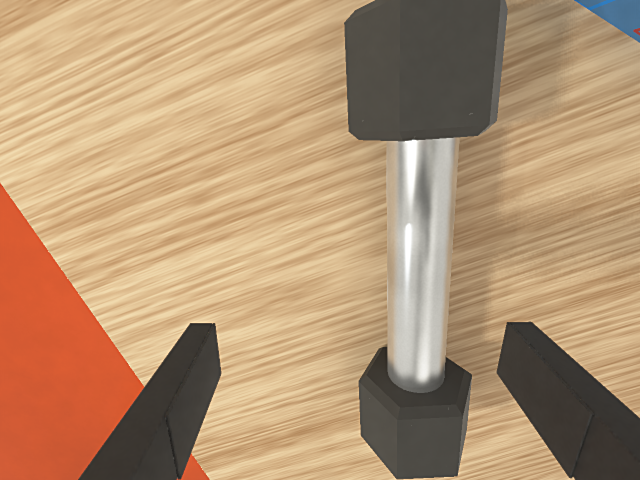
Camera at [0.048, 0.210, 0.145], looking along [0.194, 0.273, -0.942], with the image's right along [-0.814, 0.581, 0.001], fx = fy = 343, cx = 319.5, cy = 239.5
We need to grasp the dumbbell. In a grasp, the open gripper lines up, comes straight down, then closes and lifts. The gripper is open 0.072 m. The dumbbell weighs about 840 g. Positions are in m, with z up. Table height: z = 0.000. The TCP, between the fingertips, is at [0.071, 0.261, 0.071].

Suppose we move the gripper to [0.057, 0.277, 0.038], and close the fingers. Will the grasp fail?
Yes.
